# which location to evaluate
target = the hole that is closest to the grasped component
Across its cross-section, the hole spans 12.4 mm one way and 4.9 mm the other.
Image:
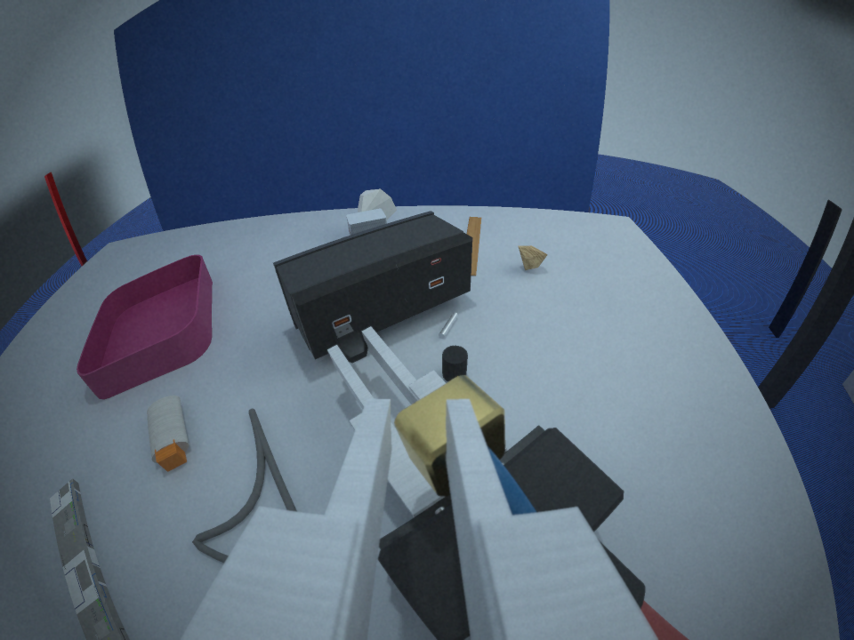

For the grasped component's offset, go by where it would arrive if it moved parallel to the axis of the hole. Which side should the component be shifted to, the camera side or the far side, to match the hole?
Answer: The camera side, 1.6 mm.
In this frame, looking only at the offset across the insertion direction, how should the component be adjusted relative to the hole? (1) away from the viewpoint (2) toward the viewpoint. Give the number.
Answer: 2
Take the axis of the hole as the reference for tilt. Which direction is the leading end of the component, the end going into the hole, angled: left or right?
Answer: right
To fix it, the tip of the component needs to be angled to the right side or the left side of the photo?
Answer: It needs to be angled to the left side.
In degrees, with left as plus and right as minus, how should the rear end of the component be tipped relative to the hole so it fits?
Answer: -4°
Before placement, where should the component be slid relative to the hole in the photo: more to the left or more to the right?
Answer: It should be slid more to the right.
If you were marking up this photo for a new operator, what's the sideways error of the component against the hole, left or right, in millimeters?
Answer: Left, 2.5 mm
